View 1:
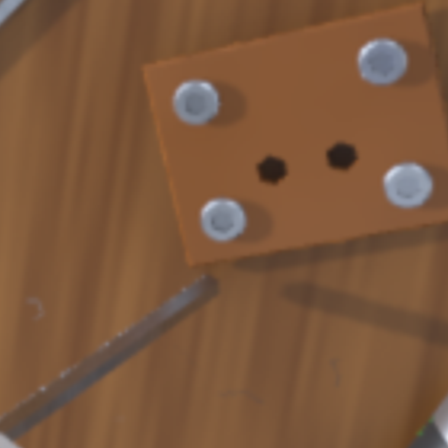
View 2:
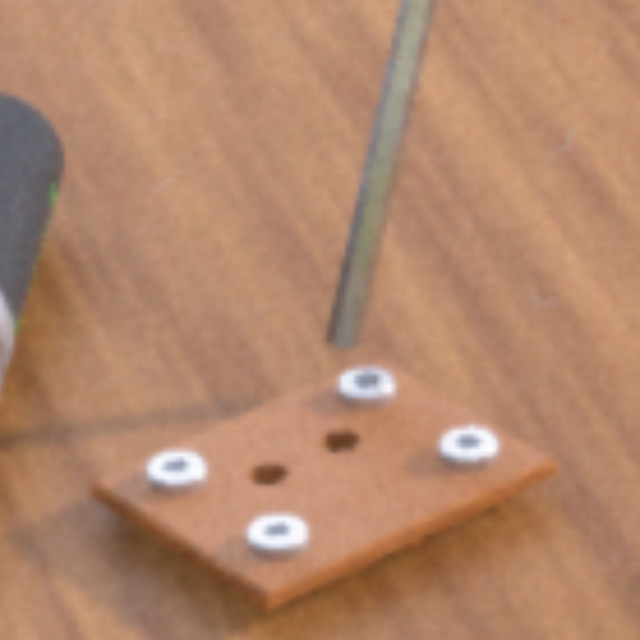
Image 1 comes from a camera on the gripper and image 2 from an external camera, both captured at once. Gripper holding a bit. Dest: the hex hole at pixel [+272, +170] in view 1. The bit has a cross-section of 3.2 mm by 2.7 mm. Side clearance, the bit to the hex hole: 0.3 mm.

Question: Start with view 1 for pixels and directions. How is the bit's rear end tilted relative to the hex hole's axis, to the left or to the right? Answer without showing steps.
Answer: Left

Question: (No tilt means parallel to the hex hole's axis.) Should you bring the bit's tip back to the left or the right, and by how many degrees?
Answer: The left, 16°

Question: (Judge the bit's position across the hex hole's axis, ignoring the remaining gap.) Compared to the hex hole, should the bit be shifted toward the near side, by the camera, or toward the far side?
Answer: Toward the near side, 16.0 mm.

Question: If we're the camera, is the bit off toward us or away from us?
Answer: away from us

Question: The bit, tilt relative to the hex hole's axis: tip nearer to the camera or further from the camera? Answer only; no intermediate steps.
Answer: Nearer

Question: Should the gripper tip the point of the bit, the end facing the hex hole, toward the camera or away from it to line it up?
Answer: Away from it

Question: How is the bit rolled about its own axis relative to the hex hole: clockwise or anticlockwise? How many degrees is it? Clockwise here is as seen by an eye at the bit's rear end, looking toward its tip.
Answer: Hard to tell from this view: somewhere between 26° clockwise and 3° anticlockwise. I'd look again from closer, or from another side.

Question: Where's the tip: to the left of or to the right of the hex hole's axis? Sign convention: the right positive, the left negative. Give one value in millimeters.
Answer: -0.5
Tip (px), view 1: (210, 285)
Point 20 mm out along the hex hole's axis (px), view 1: (251, 212)
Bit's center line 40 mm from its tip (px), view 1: (31, 411)
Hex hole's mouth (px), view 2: (339, 441)
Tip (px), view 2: (342, 344)
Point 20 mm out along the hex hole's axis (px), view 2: (324, 247)
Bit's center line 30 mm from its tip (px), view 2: (411, 35)
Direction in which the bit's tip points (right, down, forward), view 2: [-0.24, 0.93, 0.29]
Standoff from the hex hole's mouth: 0.6 mm
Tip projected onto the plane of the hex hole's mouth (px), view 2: (342, 350)
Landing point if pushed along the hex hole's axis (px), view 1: (210, 284)

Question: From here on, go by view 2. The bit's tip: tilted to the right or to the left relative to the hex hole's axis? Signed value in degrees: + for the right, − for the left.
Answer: -16

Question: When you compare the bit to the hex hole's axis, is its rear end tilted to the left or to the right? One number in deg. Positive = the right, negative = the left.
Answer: 16
